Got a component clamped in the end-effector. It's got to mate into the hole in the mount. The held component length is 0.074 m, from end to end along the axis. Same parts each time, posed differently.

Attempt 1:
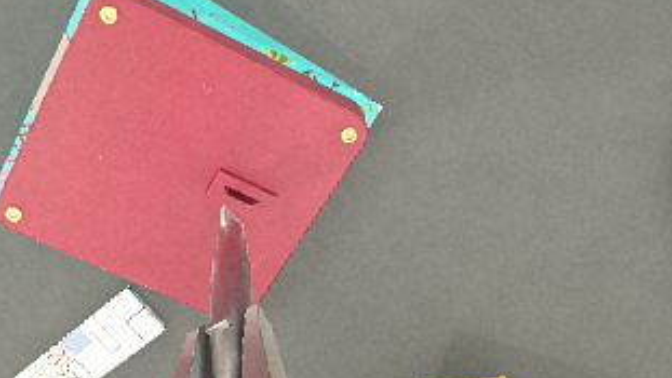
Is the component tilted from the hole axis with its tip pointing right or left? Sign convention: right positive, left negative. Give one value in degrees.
+0.8
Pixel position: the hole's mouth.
(241, 197)
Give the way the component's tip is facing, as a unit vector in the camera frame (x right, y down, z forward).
[0.01, -0.54, 0.84]

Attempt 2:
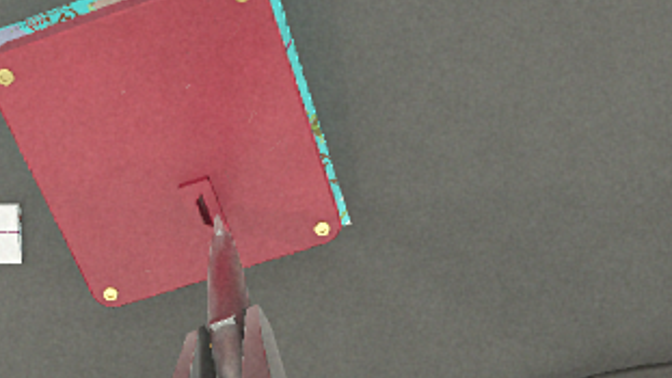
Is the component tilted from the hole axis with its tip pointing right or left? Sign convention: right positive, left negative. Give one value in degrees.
-1.9
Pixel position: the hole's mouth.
(204, 212)
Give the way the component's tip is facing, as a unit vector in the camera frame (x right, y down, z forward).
[-0.05, -0.47, 0.88]

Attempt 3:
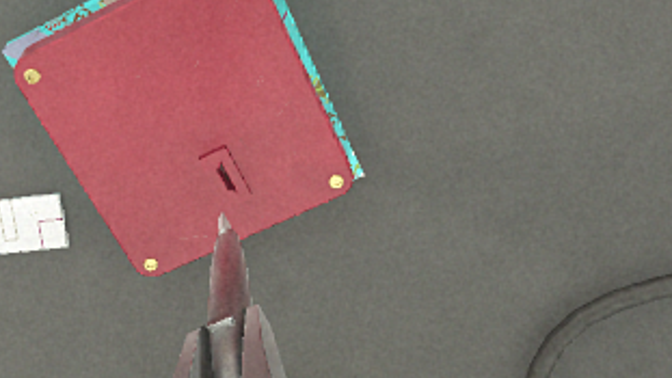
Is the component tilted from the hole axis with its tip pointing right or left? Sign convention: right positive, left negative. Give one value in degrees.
0.0
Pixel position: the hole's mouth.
(225, 179)
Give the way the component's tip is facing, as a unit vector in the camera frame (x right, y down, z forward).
[-0.01, -0.49, 0.87]

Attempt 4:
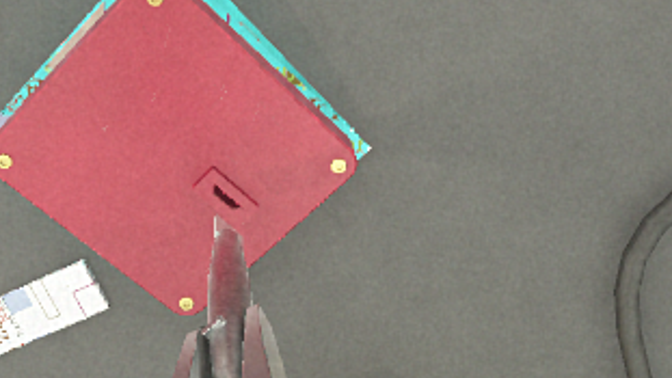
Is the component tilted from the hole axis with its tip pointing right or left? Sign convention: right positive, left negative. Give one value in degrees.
-0.1
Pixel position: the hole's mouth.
(225, 199)
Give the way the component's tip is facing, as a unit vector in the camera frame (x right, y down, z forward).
[-0.02, -0.48, 0.87]

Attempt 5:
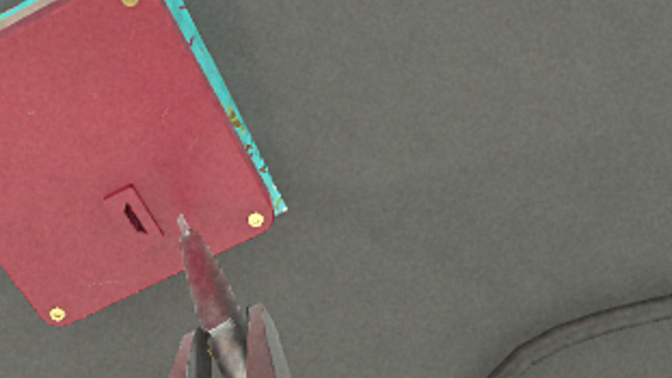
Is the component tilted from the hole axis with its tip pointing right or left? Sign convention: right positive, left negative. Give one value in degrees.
-9.2
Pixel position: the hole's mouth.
(134, 220)
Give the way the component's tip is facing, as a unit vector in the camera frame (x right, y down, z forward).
[-0.22, -0.49, 0.84]

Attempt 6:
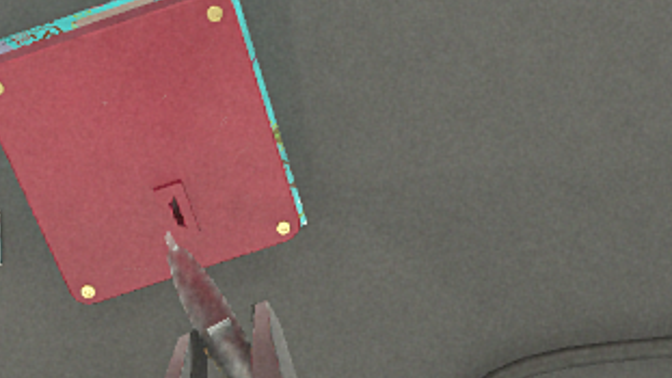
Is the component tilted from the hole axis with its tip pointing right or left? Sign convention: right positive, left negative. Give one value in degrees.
-10.5
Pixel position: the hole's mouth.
(177, 213)
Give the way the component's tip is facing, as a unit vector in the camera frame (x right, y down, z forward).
[-0.27, -0.40, 0.88]

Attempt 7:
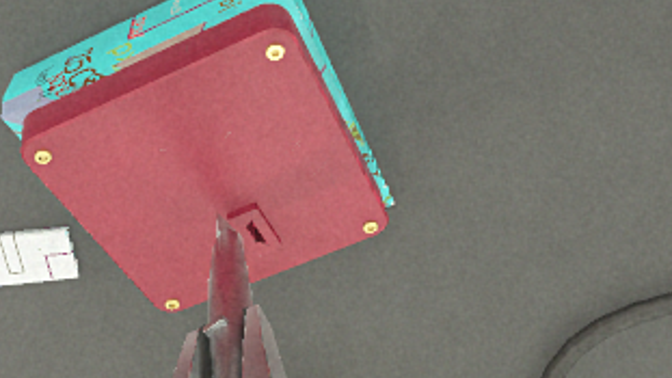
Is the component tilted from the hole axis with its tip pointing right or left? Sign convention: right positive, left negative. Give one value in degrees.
+2.7
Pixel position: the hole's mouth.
(255, 234)
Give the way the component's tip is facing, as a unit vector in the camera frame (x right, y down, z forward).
[-0.01, -0.49, 0.87]

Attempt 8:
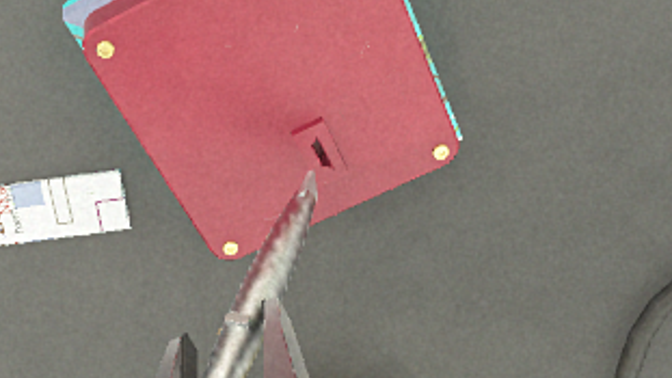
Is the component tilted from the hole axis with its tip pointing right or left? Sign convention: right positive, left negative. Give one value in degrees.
+28.9
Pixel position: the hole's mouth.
(321, 155)
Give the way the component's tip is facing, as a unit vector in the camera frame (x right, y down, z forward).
[0.36, -0.68, 0.64]
